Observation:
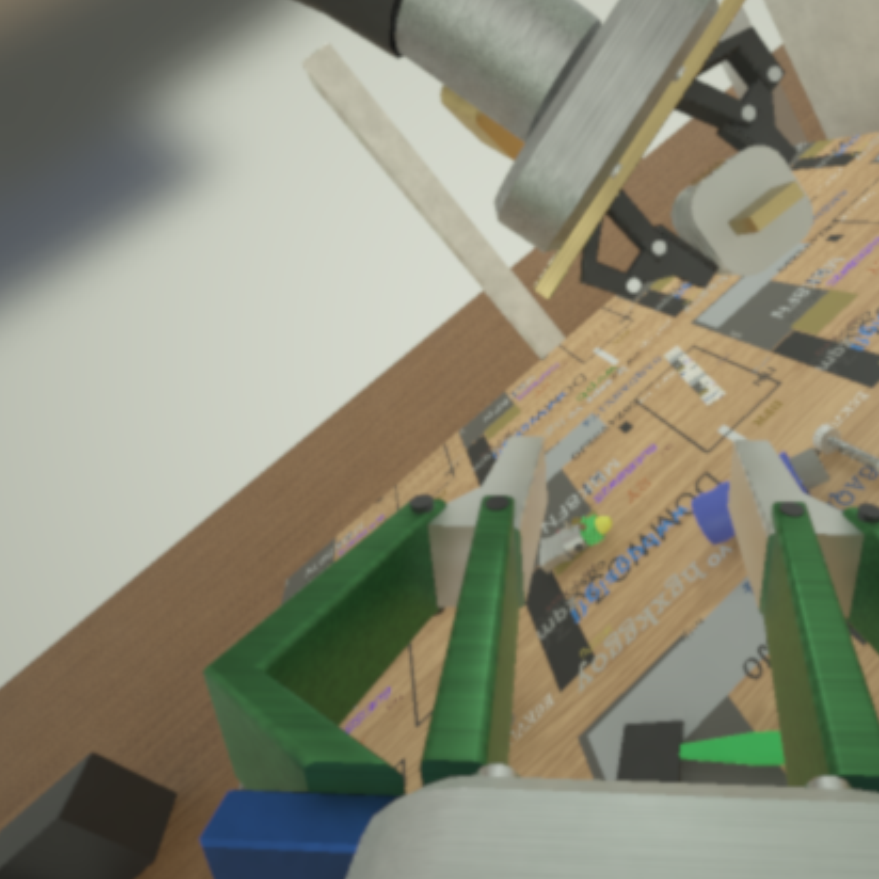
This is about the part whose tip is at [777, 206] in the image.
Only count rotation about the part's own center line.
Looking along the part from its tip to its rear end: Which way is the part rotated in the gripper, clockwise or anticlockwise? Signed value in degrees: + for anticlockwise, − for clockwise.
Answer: -18.5

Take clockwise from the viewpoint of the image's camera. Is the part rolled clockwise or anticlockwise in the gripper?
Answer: Clockwise

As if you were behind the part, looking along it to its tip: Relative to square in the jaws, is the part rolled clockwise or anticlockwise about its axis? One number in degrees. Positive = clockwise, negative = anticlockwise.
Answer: -18.5
